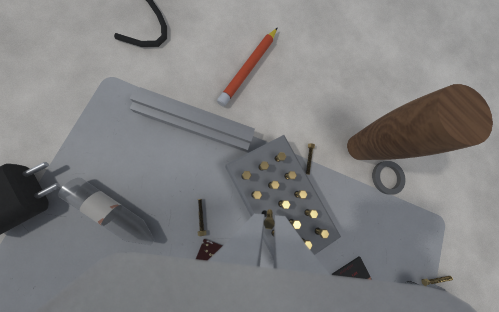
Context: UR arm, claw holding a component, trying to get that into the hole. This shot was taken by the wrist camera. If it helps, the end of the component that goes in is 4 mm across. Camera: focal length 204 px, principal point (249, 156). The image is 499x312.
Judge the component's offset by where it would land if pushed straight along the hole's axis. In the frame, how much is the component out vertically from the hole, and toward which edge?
2.8 mm, toward the top edge

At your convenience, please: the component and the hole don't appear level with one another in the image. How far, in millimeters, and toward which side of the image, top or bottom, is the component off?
Toward the top, 2.8 mm

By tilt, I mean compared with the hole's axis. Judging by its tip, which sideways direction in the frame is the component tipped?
Right

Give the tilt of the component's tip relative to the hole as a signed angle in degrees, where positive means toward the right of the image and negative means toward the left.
+14.7°

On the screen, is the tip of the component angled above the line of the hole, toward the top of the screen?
Yes
